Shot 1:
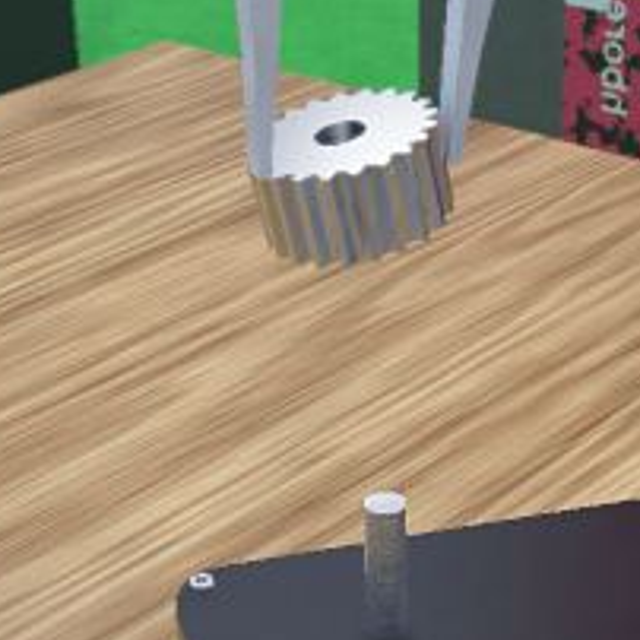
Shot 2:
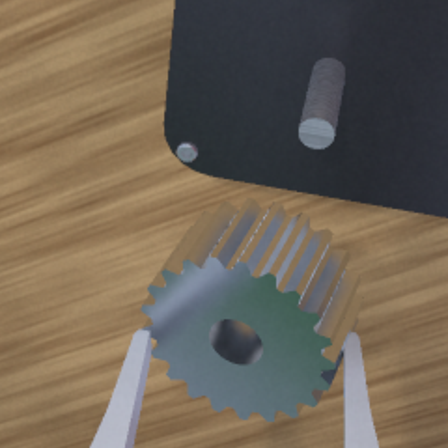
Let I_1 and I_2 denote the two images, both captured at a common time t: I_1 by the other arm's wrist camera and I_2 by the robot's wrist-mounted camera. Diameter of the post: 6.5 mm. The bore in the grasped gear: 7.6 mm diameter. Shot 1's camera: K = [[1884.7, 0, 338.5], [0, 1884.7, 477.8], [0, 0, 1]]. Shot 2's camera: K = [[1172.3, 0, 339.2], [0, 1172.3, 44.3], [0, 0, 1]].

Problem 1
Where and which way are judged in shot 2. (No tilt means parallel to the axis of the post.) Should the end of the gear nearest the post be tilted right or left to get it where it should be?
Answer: left
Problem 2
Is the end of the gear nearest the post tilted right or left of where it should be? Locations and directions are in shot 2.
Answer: right
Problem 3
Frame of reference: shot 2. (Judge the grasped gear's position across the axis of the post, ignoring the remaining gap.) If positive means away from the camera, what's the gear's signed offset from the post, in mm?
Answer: -3.1 mm
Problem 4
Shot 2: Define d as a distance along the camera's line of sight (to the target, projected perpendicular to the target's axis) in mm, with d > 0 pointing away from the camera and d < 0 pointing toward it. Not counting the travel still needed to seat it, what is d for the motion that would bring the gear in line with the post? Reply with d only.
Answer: 3.1
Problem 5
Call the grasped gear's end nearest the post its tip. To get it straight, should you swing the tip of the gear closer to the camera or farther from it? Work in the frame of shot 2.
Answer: farther
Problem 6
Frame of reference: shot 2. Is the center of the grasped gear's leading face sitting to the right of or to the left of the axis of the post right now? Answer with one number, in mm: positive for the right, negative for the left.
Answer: -2.2
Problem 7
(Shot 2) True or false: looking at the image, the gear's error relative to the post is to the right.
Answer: False
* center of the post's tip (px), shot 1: [384, 503]
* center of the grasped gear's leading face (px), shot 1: [360, 219]
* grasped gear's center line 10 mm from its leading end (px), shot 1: [345, 156]
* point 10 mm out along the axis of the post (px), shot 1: [383, 445]
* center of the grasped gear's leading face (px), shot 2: [270, 279]
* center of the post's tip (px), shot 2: [316, 133]
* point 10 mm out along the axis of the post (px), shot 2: [310, 164]
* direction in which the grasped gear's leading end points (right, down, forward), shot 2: [0.29, -0.44, 0.85]
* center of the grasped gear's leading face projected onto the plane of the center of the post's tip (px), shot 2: [307, 116]
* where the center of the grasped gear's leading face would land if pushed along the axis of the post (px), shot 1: [366, 494]
